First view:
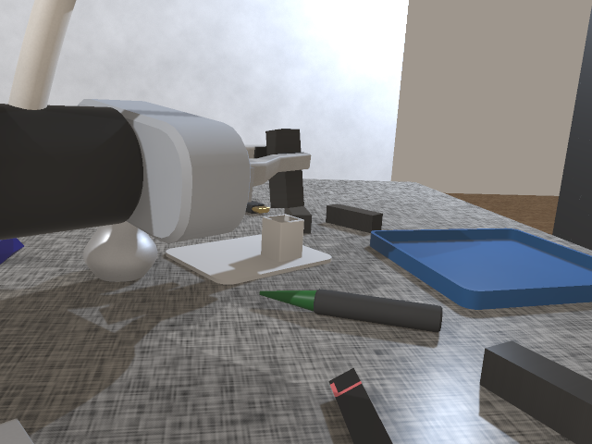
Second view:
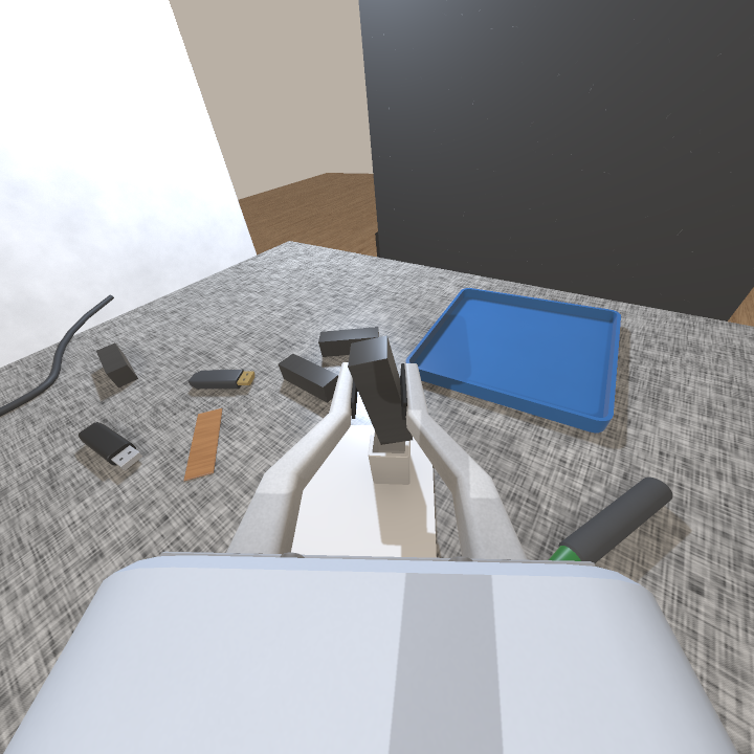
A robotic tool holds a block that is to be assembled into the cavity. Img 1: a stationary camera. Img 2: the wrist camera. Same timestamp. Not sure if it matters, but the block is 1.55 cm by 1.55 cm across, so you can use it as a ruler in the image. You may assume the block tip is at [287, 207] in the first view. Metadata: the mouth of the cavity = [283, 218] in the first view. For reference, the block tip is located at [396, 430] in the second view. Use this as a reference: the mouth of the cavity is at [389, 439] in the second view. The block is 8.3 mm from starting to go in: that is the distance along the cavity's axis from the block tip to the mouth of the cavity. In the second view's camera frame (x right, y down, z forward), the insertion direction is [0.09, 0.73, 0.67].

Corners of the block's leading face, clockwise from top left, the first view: [270, 208], [287, 206], [304, 206], [287, 208]
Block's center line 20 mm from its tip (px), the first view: [285, 176]
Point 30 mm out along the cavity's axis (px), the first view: [285, 173]
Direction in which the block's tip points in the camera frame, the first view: [0.06, 0.99, 0.10]
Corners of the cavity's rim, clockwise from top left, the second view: [375, 427], [405, 427], [404, 453], [372, 452]
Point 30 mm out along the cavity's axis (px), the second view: [385, 398]
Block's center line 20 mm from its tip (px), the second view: [386, 402]
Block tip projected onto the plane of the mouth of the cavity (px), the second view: [397, 440]
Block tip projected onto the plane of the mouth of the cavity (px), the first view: [286, 219]
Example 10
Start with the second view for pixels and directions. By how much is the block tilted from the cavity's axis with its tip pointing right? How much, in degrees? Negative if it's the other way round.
10
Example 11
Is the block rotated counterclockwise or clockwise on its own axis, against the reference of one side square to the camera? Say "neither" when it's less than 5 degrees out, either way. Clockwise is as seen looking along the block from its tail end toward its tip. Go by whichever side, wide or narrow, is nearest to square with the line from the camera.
Clockwise
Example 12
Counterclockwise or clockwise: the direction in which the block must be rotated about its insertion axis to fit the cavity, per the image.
clockwise
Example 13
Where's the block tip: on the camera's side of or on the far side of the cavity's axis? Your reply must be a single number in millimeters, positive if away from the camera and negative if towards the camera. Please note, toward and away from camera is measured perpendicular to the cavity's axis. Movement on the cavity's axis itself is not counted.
-1
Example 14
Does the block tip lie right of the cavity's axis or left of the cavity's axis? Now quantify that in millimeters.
4 mm right
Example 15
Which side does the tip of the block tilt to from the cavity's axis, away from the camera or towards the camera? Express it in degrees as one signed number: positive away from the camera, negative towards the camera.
-1
